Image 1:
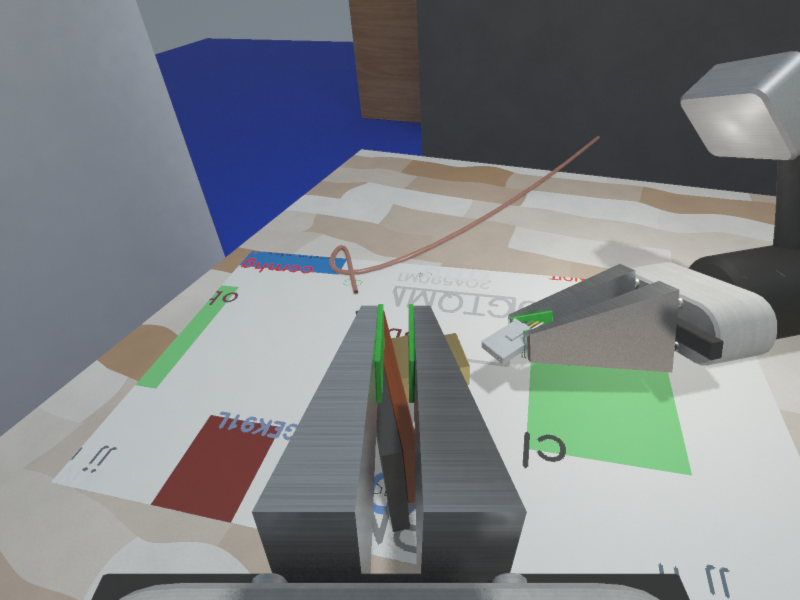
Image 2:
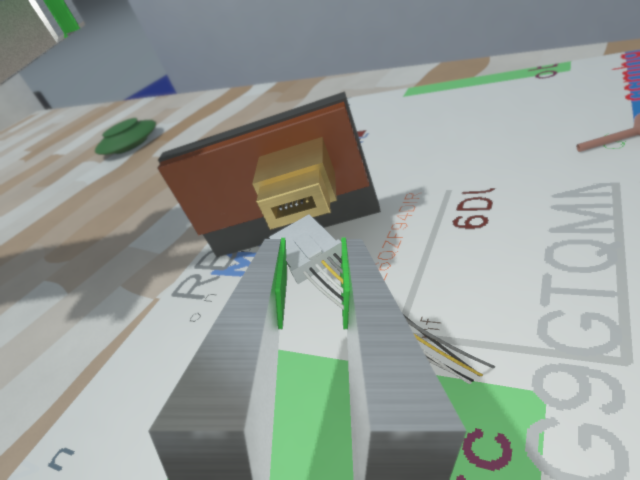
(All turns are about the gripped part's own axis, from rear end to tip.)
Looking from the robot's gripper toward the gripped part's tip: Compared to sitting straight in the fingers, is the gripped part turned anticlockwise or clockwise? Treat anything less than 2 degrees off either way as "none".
Anticlockwise

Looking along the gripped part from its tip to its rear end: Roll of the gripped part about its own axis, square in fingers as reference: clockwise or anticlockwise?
Clockwise

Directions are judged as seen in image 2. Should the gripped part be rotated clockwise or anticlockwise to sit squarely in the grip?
Clockwise
